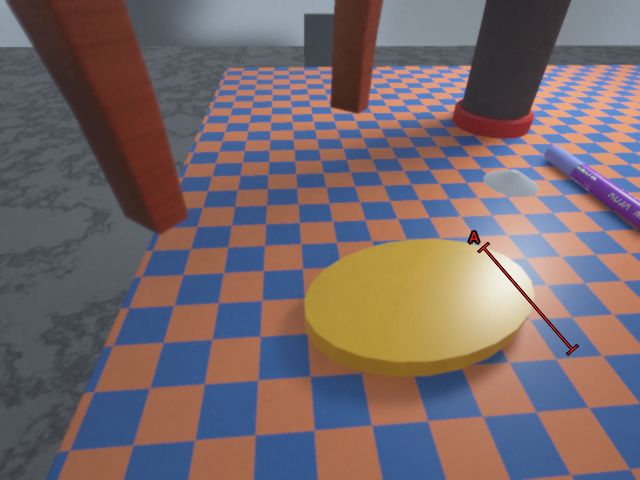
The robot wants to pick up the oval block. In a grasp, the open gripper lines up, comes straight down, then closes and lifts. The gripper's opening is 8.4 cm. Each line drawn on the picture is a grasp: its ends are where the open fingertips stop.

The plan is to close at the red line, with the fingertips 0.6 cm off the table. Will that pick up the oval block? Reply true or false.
false
